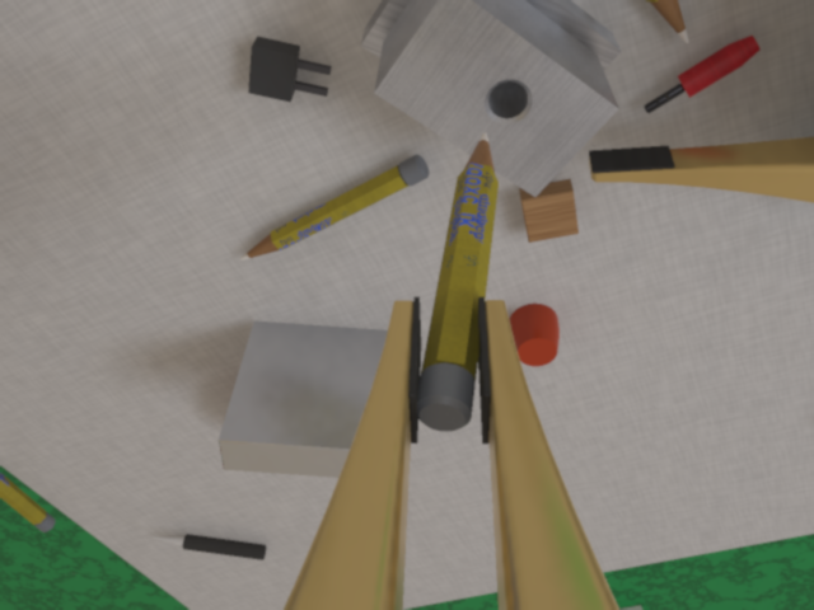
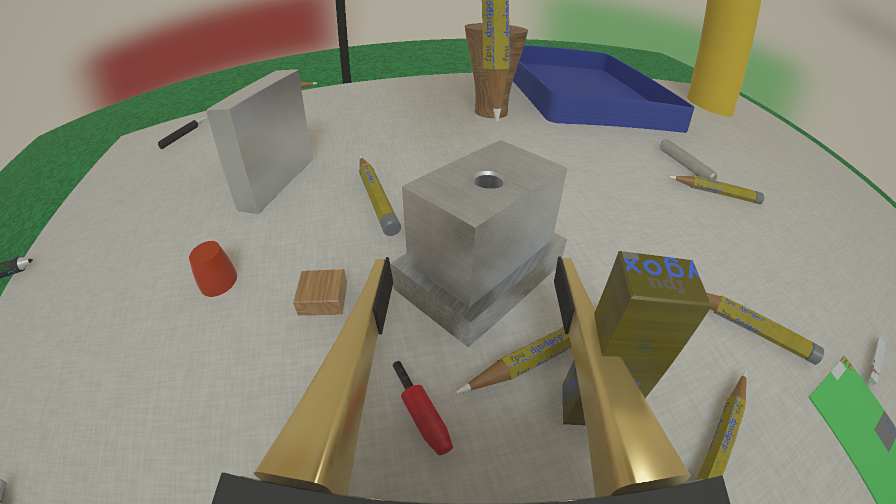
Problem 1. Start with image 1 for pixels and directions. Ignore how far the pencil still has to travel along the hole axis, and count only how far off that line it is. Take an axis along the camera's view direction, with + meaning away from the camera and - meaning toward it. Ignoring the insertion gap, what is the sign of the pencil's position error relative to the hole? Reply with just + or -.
-
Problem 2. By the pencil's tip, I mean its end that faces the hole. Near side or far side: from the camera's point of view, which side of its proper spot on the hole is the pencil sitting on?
Near side
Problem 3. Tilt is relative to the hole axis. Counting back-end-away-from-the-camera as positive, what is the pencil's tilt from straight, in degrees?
3.2 degrees
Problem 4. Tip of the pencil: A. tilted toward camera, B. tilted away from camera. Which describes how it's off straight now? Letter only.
A
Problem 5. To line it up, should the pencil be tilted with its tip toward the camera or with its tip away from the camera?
Tilt it 3.2° with its tip away from the camera.
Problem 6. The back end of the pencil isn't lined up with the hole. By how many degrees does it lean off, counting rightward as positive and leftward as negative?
-7.4°
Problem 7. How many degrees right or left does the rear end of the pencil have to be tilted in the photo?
7.4° right.
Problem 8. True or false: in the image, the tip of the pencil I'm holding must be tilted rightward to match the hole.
False
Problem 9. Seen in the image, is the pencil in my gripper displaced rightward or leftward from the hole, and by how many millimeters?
Leftward, 7.2 mm
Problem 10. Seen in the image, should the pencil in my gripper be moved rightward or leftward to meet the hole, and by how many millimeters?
Rightward, 7.2 mm
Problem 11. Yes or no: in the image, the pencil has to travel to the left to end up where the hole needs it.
No
